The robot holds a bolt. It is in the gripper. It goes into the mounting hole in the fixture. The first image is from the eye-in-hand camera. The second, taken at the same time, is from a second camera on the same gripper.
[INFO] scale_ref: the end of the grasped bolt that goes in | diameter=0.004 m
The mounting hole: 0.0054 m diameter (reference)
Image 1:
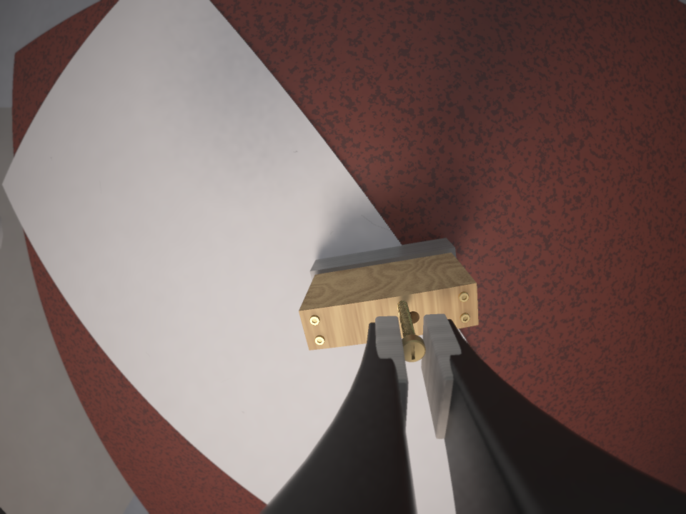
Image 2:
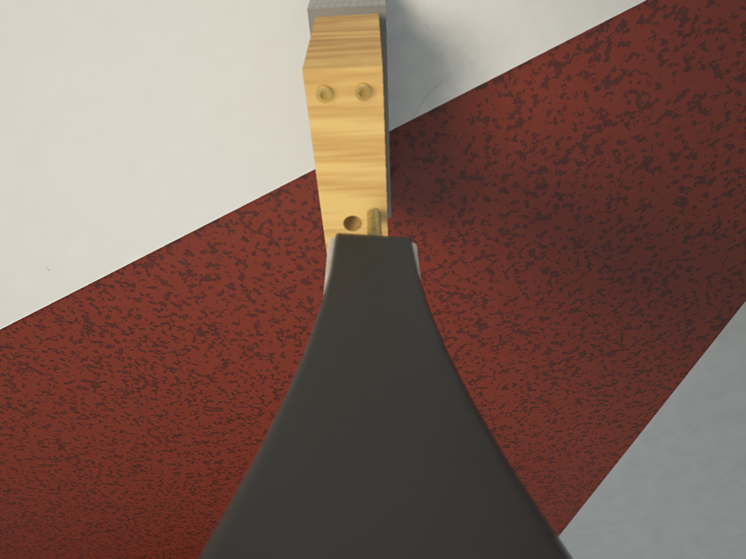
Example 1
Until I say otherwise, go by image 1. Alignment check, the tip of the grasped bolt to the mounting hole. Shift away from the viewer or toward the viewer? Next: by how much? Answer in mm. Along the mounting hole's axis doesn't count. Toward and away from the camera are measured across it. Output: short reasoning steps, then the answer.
Image 1: tip at (402, 305), mounting hole at (412, 317)
Image 2: tip at (373, 213), mounting hole at (352, 223)
Let g be the gap along the axis, d the offset away from image 1's camera, and s the offset to the right in image 1
s ≈ -2.7 mm
In image 1 it looks -5.5 mm out along the axis: 0.46 g + 0.89 d + 0.02 s = -5.5
In image 2 it looks 5.6 mm across the axis (right is positive): -0.98 d + 0.19 s = 5.6
Solving: g = 0.2 mm, d = -6.2 mm
So: Away, 6.2 mm
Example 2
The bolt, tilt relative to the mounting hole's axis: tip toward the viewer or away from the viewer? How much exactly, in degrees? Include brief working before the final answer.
If it were straight, the bolt would be seen about 25° from end-on
It's seen about 25° from end-on
Its back end leans 25 - 25 = 0°
So: 0°
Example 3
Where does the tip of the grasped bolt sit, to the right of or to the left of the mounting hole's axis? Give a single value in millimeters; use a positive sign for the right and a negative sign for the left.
-2.7
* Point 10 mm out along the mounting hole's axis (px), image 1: (415, 330)
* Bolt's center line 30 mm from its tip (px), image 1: (411, 346)
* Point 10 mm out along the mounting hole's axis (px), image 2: (352, 245)
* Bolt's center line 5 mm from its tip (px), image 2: (374, 224)
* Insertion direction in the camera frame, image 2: [-0.01, -0.66, 0.75]
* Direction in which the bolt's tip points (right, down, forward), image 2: [-0.01, -0.67, 0.74]
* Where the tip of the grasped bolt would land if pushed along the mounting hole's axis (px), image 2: (373, 212)
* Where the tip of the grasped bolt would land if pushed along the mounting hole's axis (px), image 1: (402, 304)
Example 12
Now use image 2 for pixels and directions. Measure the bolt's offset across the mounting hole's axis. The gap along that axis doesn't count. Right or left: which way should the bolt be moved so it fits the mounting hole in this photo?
left
